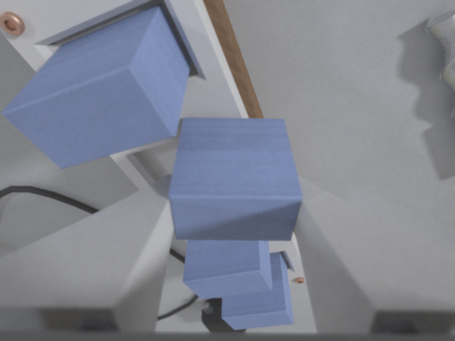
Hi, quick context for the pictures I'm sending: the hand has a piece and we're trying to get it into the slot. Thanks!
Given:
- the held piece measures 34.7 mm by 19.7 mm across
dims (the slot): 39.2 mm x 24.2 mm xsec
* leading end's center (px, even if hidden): (232, 139)
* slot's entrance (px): (189, 165)
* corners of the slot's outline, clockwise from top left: (131, 156), (223, 130), (244, 173), (161, 193)
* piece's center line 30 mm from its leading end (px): (234, 201)
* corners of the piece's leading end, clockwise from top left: (185, 117), (281, 119), (275, 159), (189, 158)
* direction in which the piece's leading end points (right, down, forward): [0.00, -0.67, 0.74]
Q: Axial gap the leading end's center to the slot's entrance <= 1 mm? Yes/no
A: yes
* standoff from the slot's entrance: 1 mm
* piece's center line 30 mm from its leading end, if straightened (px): (232, 204)
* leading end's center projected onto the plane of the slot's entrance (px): (232, 138)
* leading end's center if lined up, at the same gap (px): (189, 166)
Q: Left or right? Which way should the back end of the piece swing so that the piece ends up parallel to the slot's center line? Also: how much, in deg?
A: 0°
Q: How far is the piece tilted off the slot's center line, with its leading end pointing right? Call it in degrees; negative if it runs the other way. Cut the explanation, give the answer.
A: 0
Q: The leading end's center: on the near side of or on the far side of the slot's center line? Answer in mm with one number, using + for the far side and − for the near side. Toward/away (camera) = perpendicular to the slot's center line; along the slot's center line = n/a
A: -16
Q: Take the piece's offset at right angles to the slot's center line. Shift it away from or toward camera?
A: Away
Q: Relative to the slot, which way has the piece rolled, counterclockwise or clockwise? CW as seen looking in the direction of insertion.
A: clockwise
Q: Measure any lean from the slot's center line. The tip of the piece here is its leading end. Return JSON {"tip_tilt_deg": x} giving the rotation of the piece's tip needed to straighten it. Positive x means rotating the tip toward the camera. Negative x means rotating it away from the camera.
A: {"tip_tilt_deg": 3}
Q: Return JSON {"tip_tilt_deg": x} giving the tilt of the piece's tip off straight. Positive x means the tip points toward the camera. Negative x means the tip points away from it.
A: {"tip_tilt_deg": -3}
